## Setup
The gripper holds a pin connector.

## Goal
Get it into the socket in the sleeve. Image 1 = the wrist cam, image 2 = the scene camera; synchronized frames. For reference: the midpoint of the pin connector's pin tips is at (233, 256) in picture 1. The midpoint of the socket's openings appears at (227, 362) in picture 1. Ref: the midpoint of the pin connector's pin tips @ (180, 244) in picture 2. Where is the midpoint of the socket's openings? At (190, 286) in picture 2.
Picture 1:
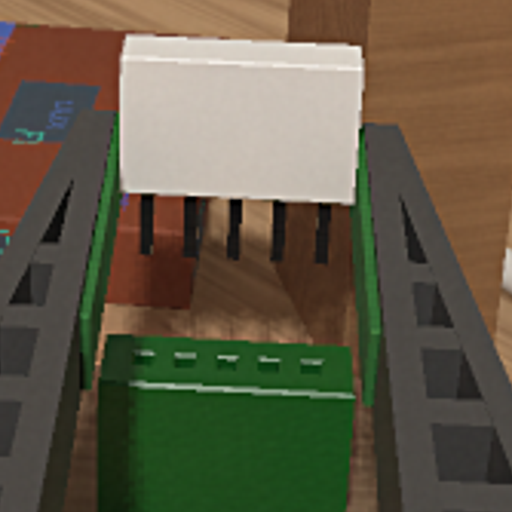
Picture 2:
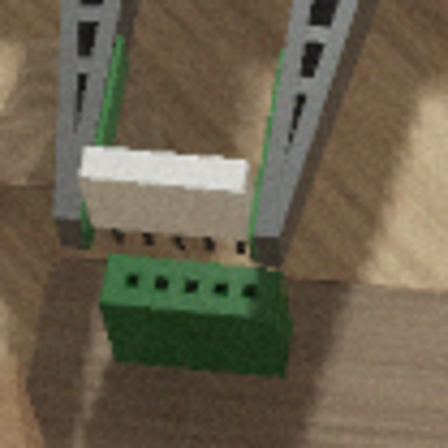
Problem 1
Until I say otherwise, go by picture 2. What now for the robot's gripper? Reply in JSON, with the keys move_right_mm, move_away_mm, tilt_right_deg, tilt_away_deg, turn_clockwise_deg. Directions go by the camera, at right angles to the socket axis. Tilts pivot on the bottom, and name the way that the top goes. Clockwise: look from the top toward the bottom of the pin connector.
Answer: {"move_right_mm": 0.0, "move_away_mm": -0.2, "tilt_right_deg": 0, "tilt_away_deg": 0, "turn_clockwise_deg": 0}

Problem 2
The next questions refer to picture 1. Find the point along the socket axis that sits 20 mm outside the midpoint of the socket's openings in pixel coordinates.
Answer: (234, 219)

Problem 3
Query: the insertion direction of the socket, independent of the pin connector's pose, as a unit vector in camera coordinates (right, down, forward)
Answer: [-0.03, 0.93, 0.37]

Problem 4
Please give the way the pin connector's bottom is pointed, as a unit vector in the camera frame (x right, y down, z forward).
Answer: [-0.03, 0.93, 0.37]

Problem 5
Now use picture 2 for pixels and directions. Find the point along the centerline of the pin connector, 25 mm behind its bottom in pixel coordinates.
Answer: (164, 173)

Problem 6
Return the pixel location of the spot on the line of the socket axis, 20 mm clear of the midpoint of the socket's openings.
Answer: (178, 232)

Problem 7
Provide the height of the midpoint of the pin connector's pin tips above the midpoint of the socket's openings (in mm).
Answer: 15 mm

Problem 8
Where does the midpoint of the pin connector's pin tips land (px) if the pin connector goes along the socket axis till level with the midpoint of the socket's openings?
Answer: (190, 285)

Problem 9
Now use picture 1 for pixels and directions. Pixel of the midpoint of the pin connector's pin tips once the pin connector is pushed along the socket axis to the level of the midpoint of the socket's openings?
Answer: (228, 363)
